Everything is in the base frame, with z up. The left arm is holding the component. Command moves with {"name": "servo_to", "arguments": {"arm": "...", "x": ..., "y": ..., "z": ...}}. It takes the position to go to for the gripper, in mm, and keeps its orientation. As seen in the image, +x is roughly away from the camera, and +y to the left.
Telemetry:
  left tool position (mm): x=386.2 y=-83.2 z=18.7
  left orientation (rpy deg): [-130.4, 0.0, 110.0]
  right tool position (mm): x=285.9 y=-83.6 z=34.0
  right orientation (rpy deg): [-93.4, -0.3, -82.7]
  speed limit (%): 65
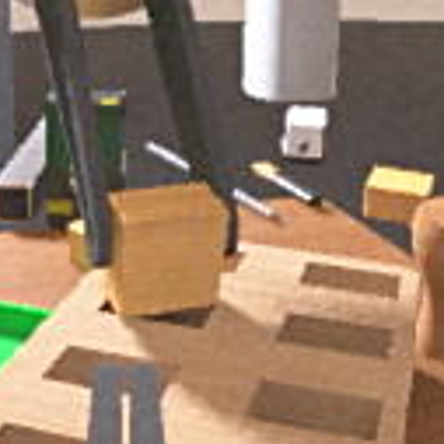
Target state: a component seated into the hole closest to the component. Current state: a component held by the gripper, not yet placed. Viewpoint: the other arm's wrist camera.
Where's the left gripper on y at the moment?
-83.2 mm
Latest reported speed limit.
65%
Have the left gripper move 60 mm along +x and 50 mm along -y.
{"name": "servo_to", "arguments": {"arm": "left", "x": 446.2, "y": -133.2, "z": 18.7}}
